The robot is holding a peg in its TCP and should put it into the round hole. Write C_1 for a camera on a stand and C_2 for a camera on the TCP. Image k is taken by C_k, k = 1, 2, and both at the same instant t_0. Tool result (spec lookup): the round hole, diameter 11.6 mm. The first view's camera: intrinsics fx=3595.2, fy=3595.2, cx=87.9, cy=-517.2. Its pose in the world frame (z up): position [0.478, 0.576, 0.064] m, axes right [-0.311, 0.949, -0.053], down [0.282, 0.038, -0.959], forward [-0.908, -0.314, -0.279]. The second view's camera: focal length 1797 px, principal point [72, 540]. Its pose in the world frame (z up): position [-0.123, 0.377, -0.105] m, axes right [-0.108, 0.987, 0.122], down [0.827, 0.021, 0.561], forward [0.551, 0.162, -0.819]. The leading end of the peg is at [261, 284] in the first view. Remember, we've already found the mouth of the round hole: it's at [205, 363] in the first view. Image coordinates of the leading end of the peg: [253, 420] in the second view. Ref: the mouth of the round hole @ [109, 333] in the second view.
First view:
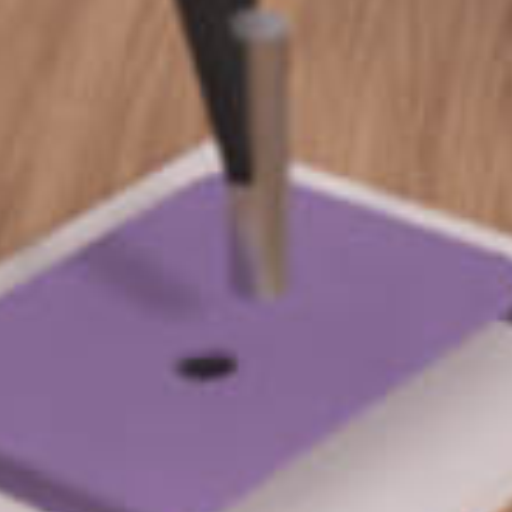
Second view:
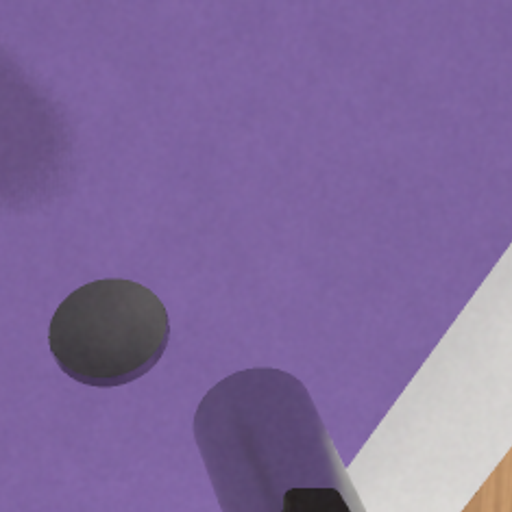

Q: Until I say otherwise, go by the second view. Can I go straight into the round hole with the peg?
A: Not yet. Swing the peg's tail end 3 degrees nearer to the camera, pivoting on its tip. Shift the peg 10 mm to the left and 4 mm nearer to the camera. Then slide it straight in.
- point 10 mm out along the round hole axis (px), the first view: [202, 311]
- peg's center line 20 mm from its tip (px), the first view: [259, 180]
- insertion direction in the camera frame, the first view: [0.05, 0.96, 0.28]
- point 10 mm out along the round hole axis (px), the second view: [124, 385]
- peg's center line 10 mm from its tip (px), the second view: [280, 484]
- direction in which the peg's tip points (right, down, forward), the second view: [-0.15, -0.59, 0.79]
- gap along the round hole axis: 16 mm
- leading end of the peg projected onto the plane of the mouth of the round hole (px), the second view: [218, 334]
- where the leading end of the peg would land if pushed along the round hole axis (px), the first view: [264, 368]
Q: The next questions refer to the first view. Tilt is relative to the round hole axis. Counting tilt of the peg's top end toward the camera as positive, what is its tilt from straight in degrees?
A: 3°
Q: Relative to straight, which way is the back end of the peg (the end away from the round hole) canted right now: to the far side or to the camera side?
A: Camera side
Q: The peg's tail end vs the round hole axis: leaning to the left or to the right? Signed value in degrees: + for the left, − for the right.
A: -1
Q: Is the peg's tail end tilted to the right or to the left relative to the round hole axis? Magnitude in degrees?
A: right, 1 degree
